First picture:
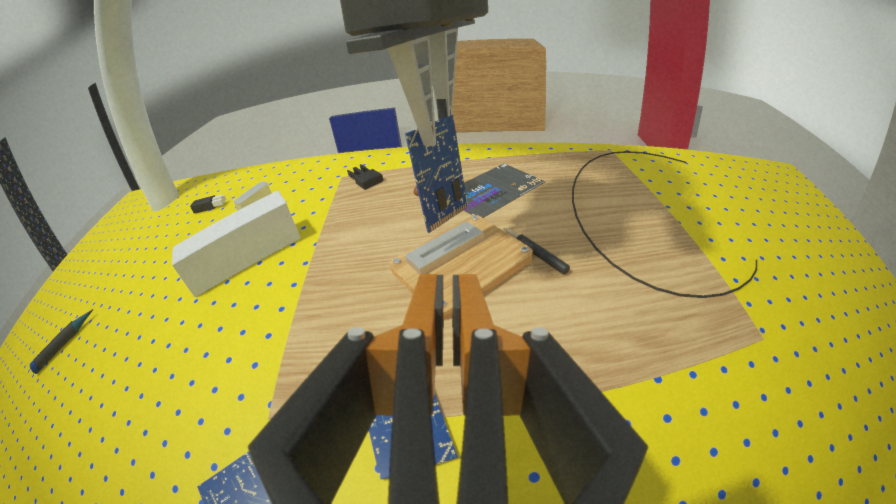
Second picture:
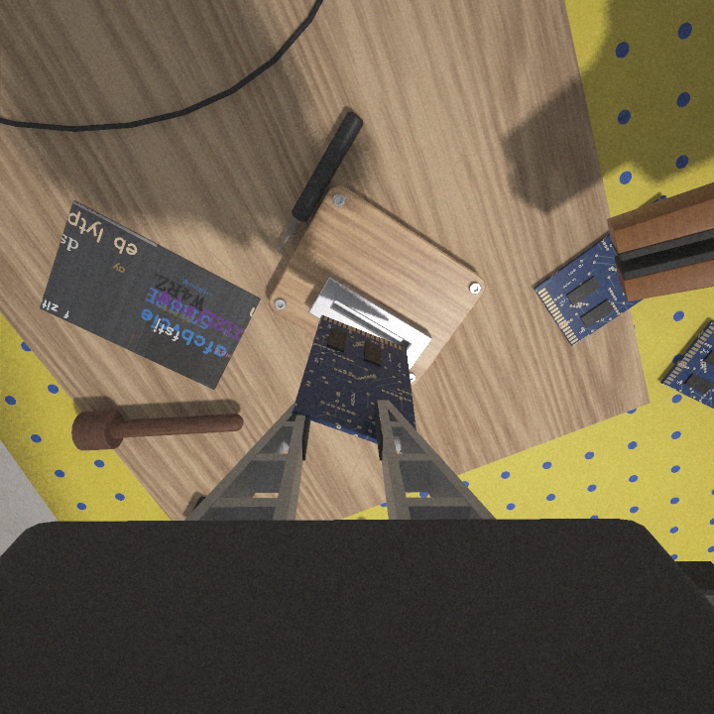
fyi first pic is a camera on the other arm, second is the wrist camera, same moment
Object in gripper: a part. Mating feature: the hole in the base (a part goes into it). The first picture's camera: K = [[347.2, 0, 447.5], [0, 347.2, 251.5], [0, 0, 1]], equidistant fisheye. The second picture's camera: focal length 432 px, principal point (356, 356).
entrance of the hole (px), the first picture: (444, 242)
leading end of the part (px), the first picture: (448, 219)
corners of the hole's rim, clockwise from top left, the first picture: (419, 254), (465, 229), (468, 231), (422, 257)
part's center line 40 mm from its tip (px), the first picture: (437, 162)
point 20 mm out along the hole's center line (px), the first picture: (441, 218)
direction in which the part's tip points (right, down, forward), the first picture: [0.16, 0.81, 0.56]
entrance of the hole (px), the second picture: (371, 326)
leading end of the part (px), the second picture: (363, 332)
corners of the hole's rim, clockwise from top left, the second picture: (335, 300), (410, 344), (405, 350), (331, 307)
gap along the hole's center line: 16.6 mm
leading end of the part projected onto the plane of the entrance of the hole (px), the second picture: (362, 320)
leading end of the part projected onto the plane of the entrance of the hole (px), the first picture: (450, 239)
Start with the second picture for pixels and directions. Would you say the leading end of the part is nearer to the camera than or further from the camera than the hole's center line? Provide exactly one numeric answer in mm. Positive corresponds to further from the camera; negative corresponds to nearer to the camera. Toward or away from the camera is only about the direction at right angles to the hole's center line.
-3.3
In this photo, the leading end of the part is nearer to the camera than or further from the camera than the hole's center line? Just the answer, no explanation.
nearer
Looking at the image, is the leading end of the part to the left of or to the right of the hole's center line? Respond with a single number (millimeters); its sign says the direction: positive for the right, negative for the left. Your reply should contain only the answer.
-3.7
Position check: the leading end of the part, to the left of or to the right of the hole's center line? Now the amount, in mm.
left, 3.7 mm
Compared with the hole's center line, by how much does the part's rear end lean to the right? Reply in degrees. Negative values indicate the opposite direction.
-5
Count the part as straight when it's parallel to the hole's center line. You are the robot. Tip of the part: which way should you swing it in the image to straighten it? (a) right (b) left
b
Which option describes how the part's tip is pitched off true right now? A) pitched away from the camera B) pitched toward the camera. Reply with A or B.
B
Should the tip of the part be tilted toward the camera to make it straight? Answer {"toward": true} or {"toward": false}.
{"toward": false}
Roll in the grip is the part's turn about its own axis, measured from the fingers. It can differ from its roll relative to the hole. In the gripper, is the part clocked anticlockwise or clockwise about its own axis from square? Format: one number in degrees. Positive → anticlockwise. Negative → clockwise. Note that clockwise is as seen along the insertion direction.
-21
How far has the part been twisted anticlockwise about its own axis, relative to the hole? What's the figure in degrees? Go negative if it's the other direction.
9
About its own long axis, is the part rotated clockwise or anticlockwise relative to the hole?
anticlockwise
